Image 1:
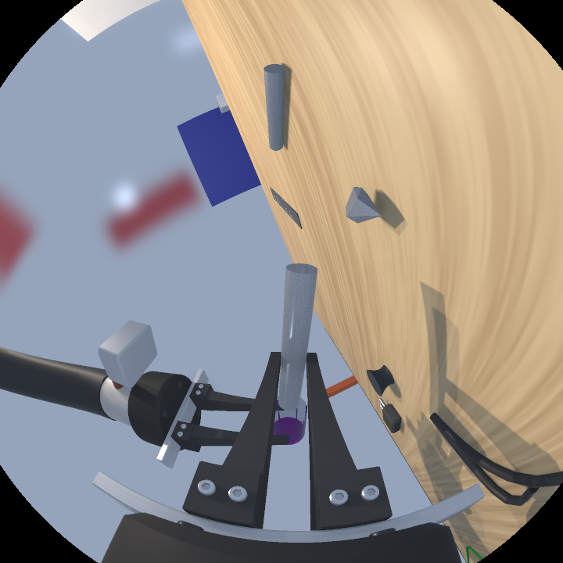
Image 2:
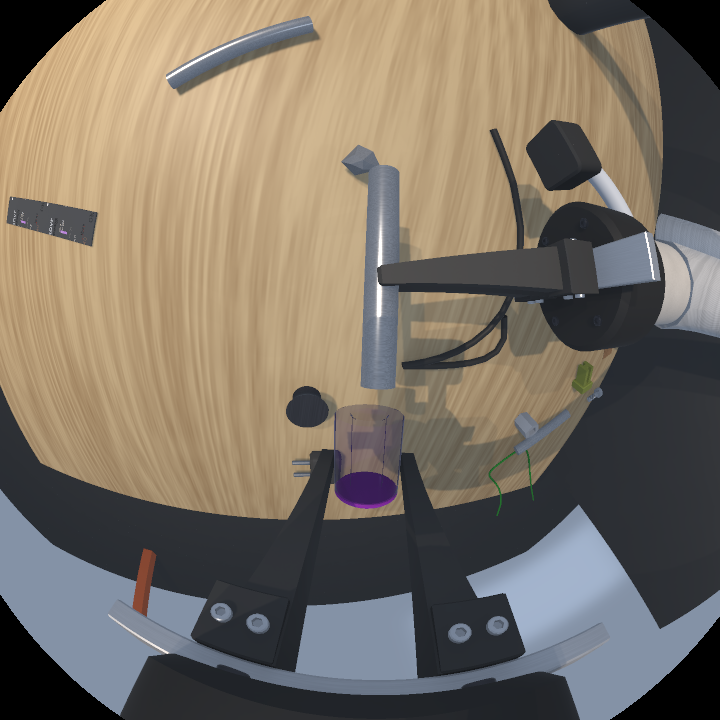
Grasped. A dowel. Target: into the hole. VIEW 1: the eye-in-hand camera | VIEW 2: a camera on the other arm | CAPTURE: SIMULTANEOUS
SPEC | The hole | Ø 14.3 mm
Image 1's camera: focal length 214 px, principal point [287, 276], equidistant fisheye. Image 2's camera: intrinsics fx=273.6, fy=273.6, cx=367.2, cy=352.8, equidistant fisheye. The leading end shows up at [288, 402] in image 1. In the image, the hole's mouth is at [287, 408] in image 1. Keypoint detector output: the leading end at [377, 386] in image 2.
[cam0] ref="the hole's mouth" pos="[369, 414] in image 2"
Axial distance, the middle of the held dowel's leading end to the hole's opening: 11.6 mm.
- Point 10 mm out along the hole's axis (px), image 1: [287, 400]
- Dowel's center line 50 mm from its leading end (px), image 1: [294, 348]
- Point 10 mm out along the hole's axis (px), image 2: [370, 390]
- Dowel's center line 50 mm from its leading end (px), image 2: [382, 263]
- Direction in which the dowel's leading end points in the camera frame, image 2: [-0.03, 1.00, 0.04]
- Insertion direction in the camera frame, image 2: [-0.04, 0.99, 0.11]
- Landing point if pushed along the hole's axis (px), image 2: [376, 413]
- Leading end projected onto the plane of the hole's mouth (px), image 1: [289, 411]
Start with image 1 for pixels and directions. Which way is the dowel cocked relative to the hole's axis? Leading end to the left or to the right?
Left
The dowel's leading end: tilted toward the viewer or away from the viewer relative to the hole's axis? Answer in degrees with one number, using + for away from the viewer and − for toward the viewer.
0
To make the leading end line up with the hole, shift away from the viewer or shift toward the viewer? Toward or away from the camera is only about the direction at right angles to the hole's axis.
Away
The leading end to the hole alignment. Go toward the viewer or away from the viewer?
Away
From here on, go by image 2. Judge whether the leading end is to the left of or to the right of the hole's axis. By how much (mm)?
Right, 3 mm
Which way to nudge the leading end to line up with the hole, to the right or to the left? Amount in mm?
Left, 3 mm
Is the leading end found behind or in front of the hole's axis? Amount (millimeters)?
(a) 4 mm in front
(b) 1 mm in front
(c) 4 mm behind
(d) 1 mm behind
d
